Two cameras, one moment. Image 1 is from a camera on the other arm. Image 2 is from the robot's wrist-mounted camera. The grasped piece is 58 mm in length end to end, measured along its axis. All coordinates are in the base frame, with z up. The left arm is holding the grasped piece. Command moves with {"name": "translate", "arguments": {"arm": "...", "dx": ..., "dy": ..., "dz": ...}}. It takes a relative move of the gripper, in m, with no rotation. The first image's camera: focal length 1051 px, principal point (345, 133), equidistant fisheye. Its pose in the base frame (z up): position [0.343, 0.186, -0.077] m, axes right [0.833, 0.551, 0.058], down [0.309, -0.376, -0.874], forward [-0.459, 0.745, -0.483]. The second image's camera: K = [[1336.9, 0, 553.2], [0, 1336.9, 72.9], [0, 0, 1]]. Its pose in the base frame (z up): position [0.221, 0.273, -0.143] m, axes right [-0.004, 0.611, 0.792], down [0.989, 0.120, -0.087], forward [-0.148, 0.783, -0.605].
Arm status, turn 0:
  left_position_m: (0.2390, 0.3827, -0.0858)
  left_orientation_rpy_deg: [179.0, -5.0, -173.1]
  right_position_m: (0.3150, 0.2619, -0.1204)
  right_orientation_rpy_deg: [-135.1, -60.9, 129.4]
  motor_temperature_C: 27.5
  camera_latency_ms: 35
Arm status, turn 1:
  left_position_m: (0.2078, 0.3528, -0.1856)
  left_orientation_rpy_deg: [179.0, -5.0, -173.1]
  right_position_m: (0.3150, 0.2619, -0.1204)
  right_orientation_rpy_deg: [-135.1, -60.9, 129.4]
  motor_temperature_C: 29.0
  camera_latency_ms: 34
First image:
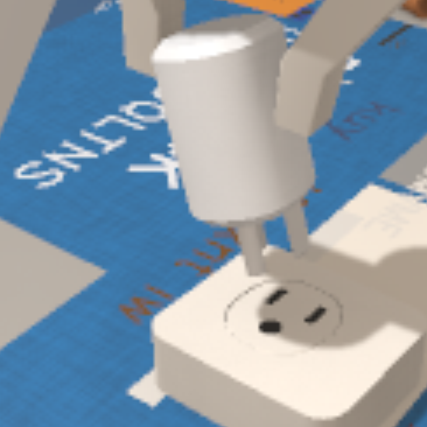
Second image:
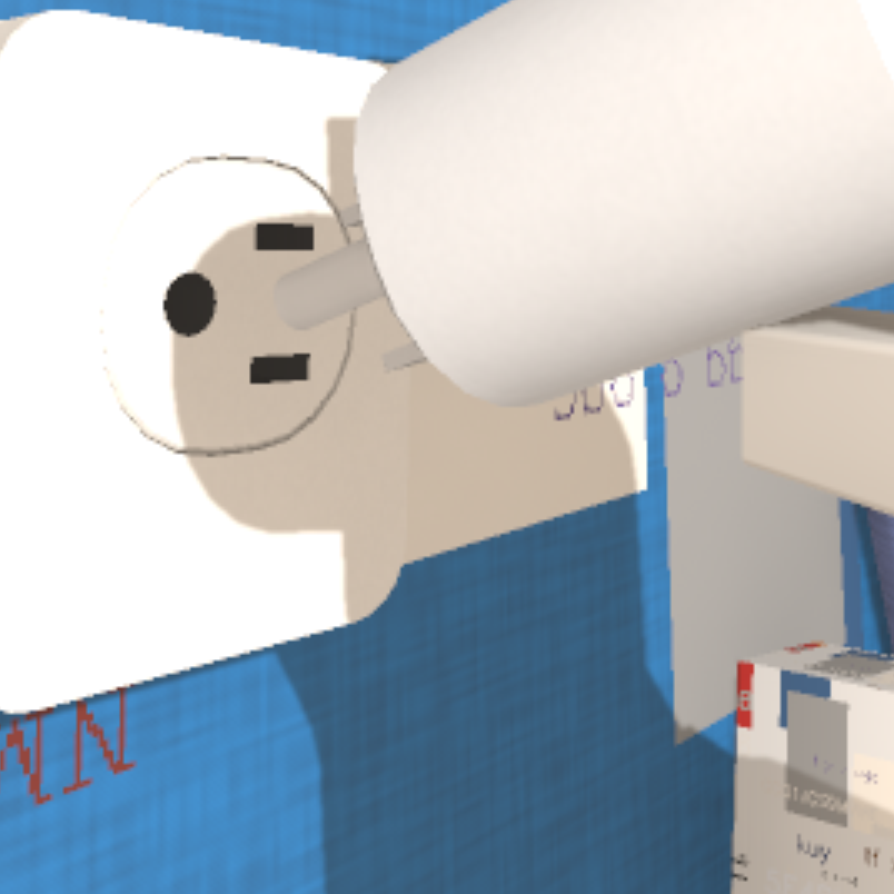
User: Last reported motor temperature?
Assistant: 29.0 C
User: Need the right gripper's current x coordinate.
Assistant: 0.3150 m
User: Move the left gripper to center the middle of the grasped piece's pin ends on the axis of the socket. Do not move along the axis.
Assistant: {"name": "translate", "arguments": {"arm": "left", "dx": 0.0011, "dy": 0.0049, "dz": 0.0000}}
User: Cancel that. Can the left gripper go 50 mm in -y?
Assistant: {"name": "translate", "arguments": {"arm": "left", "dx": 0.0000, "dy": -0.0500, "dz": 0.0000}}
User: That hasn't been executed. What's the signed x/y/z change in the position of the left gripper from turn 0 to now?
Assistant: (-0.0312, -0.0299, -0.0998)
